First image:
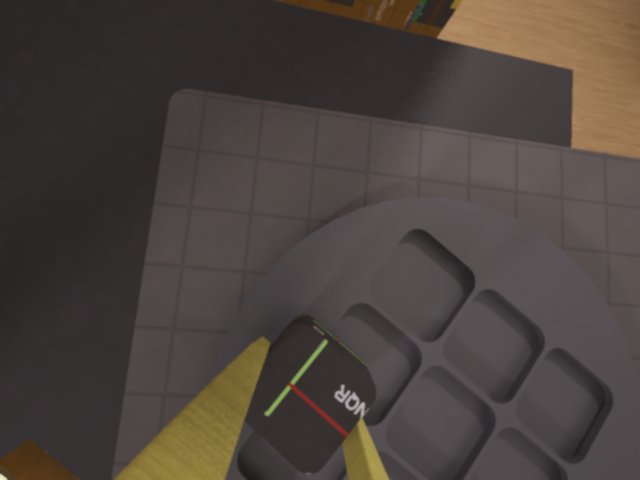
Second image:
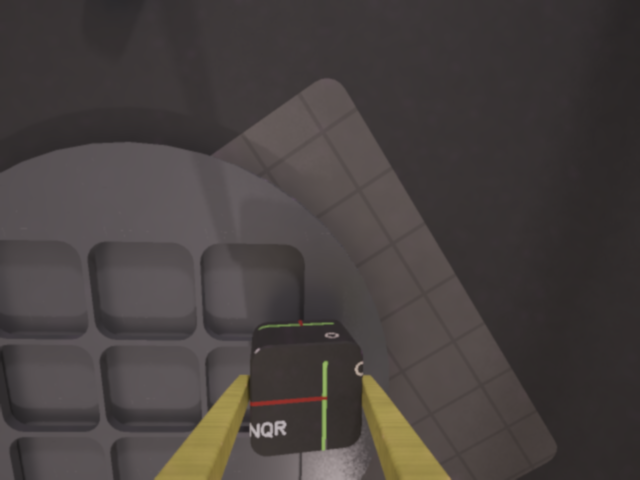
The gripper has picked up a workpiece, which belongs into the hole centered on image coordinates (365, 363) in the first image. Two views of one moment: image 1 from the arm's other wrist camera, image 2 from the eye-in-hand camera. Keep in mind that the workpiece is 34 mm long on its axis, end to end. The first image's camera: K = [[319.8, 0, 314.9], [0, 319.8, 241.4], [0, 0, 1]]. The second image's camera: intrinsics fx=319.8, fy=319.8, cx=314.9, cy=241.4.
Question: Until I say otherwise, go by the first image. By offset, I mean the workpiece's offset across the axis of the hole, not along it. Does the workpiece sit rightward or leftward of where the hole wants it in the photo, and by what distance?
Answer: Leftward, 37.2 mm
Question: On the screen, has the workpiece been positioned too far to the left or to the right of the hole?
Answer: It has been positioned too far to the left.
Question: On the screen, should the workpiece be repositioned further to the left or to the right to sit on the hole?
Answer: It should be repositioned further to the right.
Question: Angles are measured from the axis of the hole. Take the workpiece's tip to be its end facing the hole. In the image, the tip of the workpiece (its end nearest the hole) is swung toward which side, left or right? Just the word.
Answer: right
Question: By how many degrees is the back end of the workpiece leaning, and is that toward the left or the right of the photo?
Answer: 11°, toward the left.
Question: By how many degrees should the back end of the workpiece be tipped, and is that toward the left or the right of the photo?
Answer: 11°, toward the right.
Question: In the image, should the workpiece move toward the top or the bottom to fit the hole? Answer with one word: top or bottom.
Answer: top
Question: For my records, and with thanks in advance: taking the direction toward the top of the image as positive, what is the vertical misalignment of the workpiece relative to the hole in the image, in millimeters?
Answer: -1.8 mm
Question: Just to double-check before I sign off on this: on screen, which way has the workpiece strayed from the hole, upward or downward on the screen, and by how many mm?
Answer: Downward, 1.8 mm
